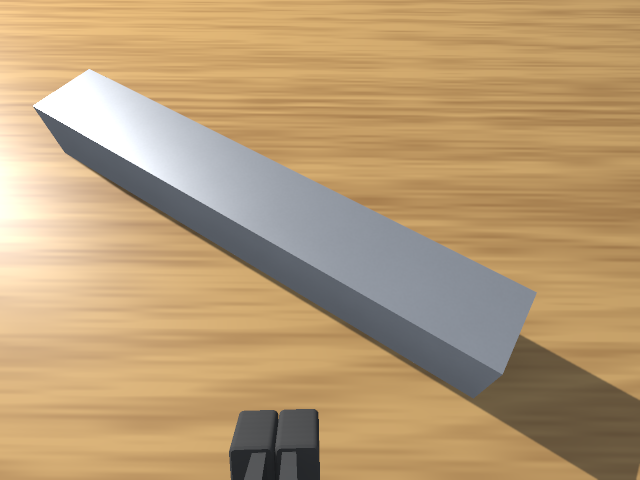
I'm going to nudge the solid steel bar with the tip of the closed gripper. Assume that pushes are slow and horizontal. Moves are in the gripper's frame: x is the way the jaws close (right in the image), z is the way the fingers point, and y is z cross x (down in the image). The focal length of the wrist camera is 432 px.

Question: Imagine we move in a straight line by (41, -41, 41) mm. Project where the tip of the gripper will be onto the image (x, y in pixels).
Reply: (407, 249)

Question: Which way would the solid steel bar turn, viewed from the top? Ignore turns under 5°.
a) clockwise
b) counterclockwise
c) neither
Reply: b
